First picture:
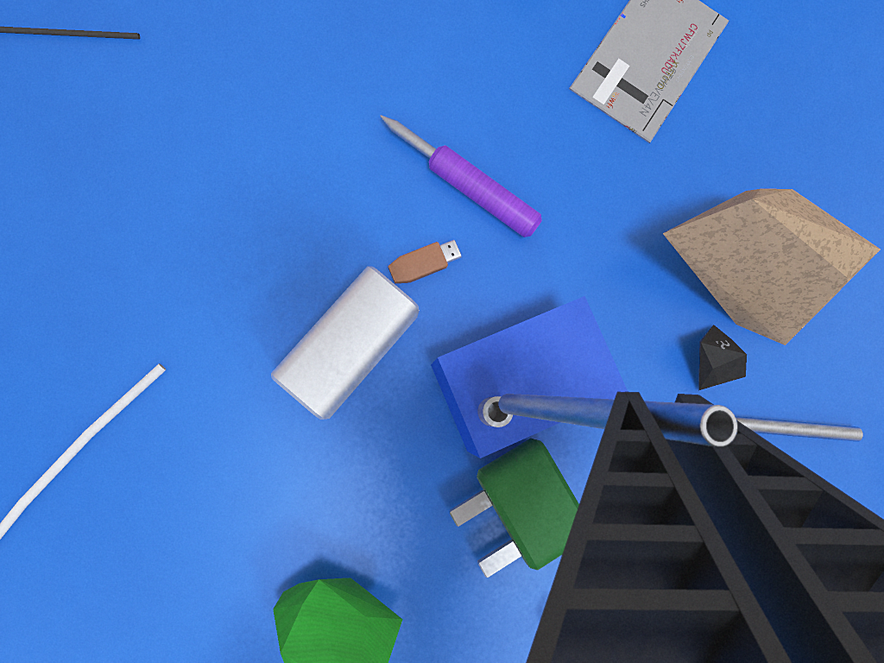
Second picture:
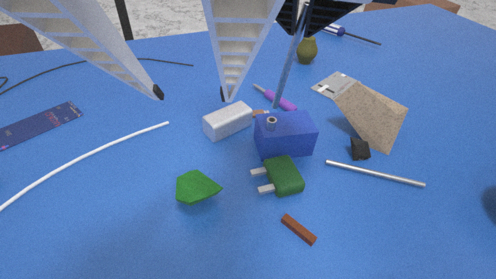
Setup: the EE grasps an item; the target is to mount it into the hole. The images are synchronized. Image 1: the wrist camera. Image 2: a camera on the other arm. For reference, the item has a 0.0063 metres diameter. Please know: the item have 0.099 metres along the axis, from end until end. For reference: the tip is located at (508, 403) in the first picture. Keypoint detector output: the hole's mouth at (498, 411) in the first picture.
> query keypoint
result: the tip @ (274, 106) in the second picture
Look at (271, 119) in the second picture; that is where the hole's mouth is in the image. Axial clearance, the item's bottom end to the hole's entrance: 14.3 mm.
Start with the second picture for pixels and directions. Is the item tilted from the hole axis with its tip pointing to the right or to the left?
left
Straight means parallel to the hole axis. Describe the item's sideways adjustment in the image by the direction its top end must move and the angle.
Left, 7°
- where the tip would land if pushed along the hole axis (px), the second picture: (272, 118)
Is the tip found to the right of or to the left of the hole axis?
right
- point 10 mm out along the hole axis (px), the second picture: (273, 111)
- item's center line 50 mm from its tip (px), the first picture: (578, 411)
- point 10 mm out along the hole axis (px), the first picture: (503, 411)
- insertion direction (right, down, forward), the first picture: [-0.09, 0.13, 0.99]
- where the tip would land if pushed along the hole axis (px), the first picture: (499, 404)
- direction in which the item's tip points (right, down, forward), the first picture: [-0.21, 0.08, 0.97]
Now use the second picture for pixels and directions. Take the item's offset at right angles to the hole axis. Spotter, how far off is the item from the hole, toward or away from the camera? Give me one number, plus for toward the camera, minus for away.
-2.5 mm
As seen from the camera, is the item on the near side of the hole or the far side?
far
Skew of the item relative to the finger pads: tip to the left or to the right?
left
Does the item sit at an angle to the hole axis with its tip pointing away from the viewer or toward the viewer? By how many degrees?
away, 3°
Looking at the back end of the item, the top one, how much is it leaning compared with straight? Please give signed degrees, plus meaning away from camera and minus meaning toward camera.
-3°
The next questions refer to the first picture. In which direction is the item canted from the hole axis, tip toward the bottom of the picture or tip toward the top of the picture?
up
